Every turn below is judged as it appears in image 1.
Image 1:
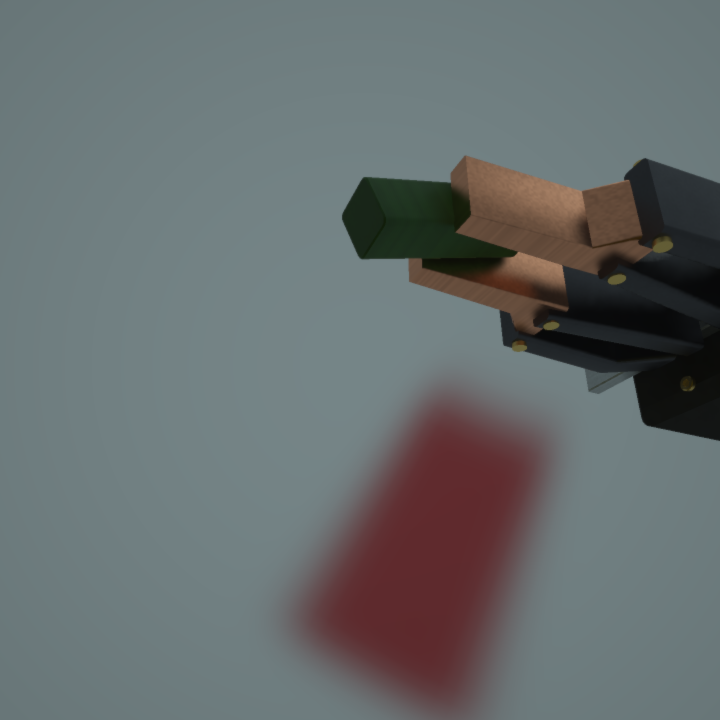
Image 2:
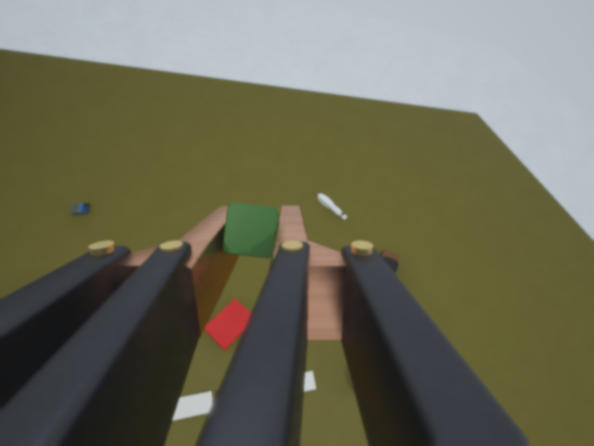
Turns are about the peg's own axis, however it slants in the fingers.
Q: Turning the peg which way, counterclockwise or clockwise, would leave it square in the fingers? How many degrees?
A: Clockwise, 7°

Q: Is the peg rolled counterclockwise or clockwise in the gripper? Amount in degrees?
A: Counterclockwise, 7°

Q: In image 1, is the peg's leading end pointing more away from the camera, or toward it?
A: Toward
